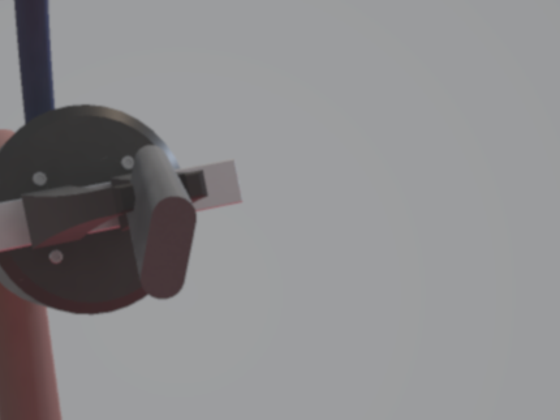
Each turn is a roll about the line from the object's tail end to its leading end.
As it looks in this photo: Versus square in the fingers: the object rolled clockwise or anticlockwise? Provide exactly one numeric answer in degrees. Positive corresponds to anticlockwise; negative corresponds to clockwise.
-18.1
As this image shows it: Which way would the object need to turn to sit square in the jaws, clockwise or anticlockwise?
anticlockwise
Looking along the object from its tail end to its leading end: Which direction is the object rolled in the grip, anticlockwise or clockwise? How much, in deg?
18.1 deg anticlockwise
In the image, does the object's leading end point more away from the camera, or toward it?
toward
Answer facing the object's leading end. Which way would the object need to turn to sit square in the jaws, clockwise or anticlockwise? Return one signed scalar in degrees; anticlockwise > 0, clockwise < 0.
18.1
